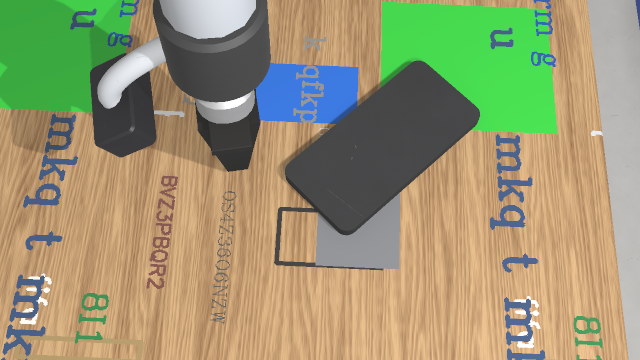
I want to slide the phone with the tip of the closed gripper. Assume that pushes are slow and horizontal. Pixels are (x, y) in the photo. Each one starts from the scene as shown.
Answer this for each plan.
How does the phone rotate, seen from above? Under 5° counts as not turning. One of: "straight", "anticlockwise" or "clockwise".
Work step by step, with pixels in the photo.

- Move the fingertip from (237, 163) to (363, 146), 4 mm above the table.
Center of mass: (383, 144)
The line of the push goes through the center of mass.
The fingertip meets that side 56° from head-on, so it slides along it, and the force ends up right of the center of mass.
That turns it counterclockwise.
Answer: anticlockwise

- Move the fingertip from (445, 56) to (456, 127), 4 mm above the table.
Center of mass: (383, 144)
Looking along the push, its line passes 55 mm left of the center of mass.
Pushing on the left turns it clockwise.
Answer: clockwise
